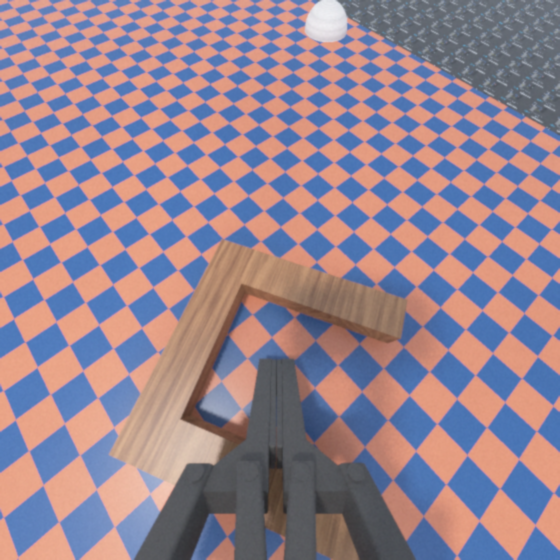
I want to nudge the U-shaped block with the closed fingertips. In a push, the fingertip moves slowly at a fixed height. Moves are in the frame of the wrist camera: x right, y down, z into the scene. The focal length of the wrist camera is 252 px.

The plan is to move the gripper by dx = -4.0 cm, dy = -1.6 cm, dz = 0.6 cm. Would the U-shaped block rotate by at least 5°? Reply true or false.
false

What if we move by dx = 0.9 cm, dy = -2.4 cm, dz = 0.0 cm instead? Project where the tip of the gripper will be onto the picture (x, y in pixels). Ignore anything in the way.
(295, 317)
